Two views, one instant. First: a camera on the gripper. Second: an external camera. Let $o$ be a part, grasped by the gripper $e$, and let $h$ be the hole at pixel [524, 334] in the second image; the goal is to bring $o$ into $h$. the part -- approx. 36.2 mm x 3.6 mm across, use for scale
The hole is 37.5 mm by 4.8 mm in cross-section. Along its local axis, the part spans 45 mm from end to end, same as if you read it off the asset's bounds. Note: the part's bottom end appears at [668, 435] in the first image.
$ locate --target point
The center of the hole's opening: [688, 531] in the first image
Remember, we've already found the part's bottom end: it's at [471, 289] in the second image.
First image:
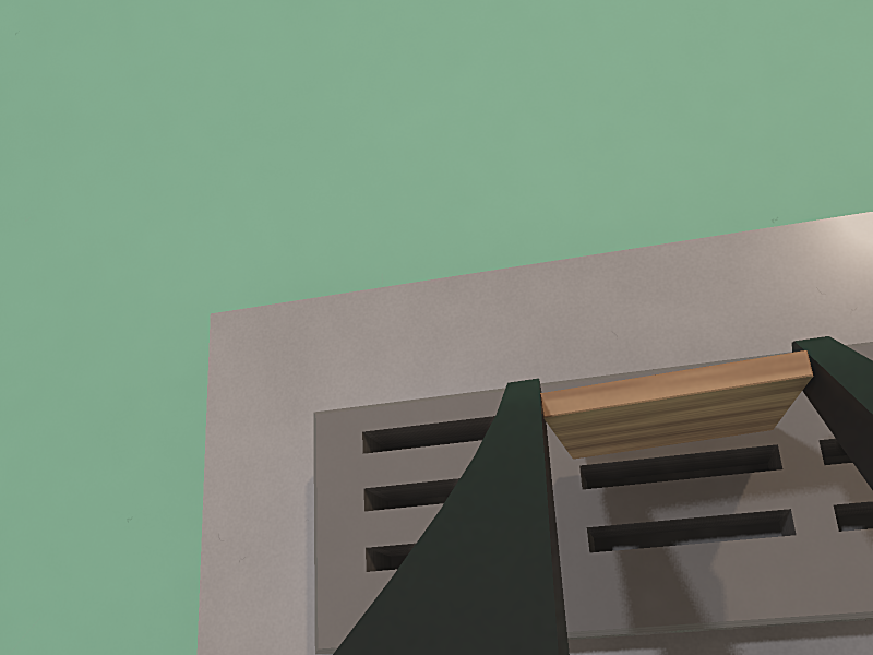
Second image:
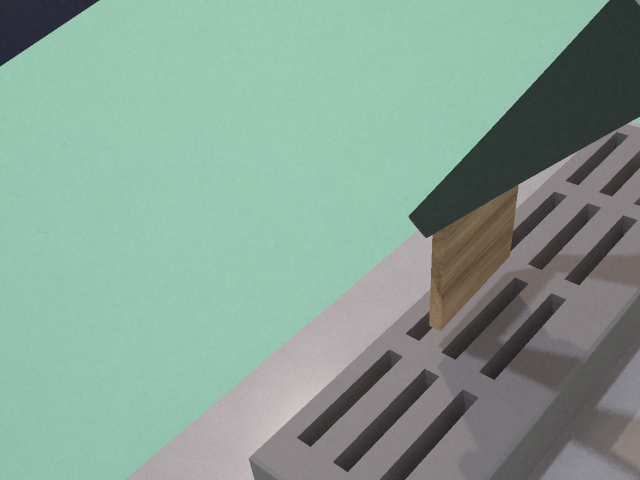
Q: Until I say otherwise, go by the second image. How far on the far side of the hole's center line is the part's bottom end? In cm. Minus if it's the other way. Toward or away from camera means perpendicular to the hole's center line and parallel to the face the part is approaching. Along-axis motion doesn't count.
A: 0.75

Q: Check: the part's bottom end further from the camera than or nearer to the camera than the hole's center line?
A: Further

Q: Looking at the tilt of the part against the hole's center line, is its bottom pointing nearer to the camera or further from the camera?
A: Further

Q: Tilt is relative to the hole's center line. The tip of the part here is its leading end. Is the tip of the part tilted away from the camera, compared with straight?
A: Yes

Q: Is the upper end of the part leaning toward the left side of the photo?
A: No

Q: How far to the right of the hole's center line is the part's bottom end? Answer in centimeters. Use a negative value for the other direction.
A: -1.47

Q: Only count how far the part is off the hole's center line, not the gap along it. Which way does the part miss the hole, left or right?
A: left

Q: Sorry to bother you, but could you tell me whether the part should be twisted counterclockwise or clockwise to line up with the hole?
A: Clockwise
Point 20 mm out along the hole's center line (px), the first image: [691, 516]
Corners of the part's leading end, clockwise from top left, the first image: [570, 440], [768, 411], [772, 430], [573, 459]
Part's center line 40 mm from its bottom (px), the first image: [671, 392]
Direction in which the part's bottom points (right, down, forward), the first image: [0.24, 0.27, 0.93]
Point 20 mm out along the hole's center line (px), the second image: [527, 279]
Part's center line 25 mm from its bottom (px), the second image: [476, 220]
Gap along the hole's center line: 0.88 cm
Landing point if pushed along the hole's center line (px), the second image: [471, 312]
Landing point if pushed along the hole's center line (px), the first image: [668, 445]

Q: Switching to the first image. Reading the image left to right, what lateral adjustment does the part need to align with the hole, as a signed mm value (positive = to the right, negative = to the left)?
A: +2.1 mm

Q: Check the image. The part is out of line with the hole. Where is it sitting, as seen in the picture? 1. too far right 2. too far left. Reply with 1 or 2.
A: 2
